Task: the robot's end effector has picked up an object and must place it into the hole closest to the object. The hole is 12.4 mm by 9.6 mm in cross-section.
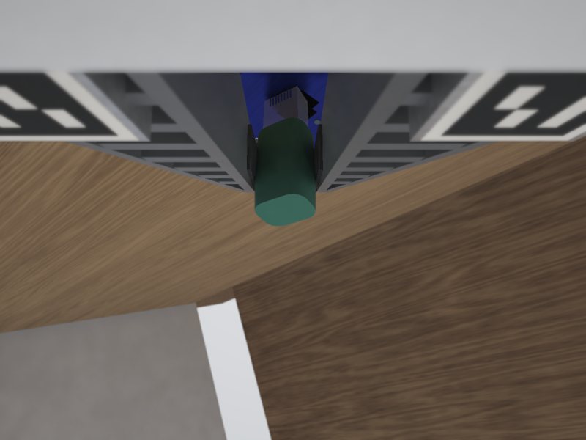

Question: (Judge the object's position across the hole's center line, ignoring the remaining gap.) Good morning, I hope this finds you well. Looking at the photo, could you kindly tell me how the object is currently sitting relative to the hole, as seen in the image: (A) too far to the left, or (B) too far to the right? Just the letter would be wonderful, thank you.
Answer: A
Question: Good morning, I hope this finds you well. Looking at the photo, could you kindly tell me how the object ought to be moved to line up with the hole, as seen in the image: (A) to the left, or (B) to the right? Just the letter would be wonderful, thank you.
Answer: B
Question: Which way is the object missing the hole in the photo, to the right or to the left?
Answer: It's missing it to the left.
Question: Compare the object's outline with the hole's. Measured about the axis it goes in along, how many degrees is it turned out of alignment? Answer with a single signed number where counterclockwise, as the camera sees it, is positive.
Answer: -20 degrees
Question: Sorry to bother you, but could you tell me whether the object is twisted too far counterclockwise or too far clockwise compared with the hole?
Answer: Clockwise
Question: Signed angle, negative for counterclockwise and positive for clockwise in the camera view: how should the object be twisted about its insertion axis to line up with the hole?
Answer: -20°
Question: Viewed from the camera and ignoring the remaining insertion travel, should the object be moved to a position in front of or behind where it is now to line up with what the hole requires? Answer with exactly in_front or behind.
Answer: behind
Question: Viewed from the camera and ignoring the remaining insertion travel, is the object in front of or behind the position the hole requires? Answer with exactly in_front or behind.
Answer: in_front
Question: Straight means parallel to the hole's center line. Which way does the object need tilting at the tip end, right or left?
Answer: Right
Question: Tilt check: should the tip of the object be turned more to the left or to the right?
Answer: right
